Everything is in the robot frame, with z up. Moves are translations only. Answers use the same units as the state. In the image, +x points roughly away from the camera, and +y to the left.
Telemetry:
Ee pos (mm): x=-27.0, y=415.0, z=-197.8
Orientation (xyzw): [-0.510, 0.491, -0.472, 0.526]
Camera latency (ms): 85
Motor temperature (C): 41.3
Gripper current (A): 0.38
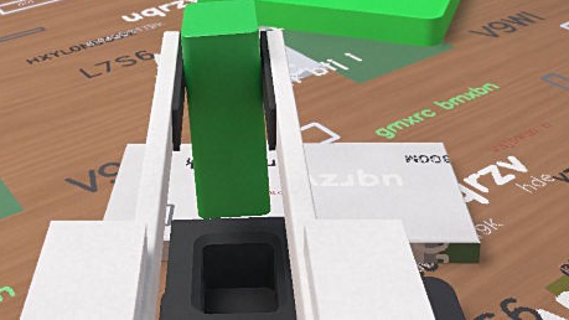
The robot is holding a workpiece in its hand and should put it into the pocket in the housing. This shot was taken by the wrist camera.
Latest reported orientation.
[-0.510, 0.491, -0.472, 0.526]

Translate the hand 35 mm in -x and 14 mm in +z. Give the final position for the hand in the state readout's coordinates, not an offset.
x=-62.0, y=415.0, z=-183.8
